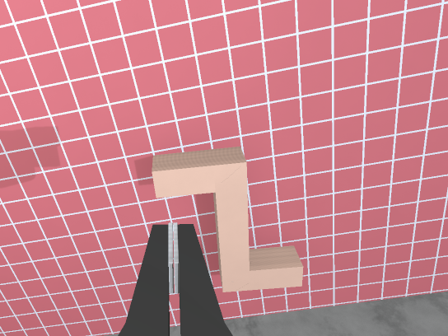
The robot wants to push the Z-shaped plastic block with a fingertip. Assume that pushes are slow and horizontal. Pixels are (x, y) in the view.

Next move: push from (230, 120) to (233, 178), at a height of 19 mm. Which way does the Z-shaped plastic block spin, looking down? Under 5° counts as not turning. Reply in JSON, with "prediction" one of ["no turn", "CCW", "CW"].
{"prediction": "no turn"}
